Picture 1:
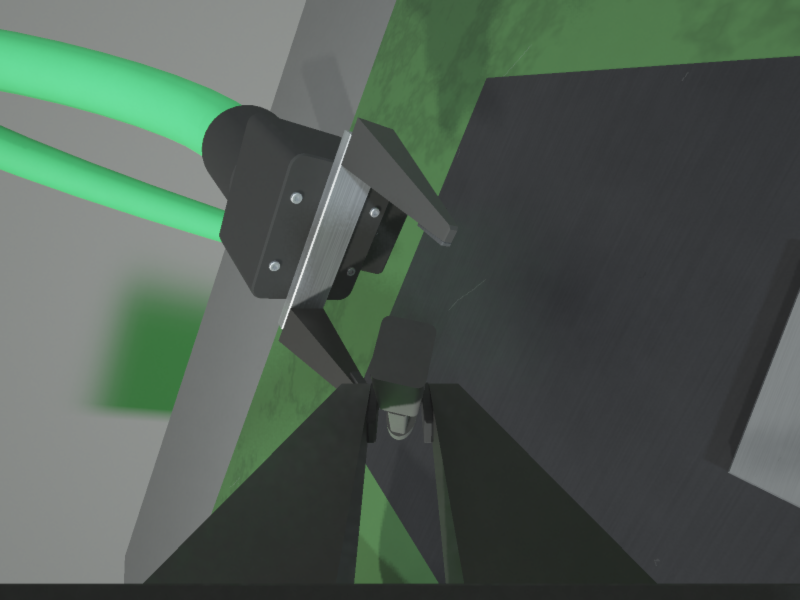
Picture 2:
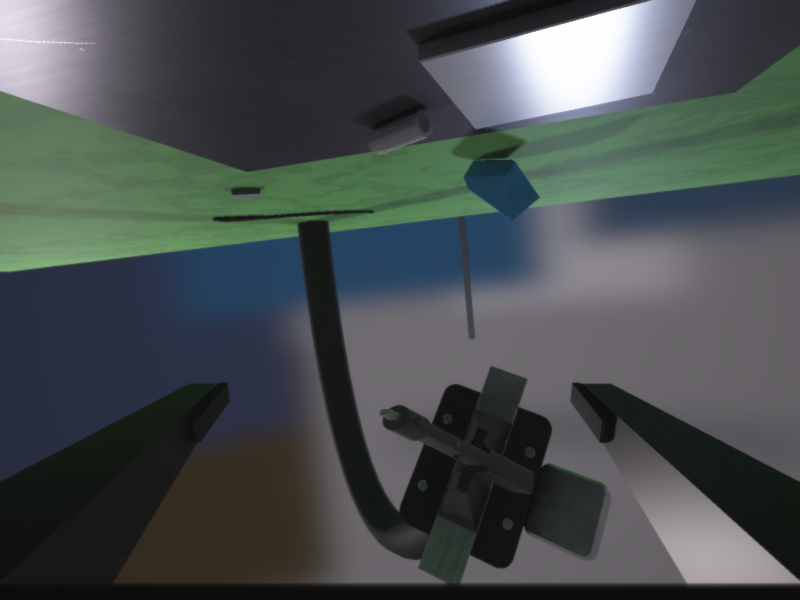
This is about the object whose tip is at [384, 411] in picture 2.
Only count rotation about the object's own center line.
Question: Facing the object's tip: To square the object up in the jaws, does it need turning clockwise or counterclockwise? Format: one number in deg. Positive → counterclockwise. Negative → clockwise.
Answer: -13
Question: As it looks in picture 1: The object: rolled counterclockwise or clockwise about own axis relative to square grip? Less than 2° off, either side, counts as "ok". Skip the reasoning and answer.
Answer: clockwise
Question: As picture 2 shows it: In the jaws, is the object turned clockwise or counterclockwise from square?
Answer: counterclockwise
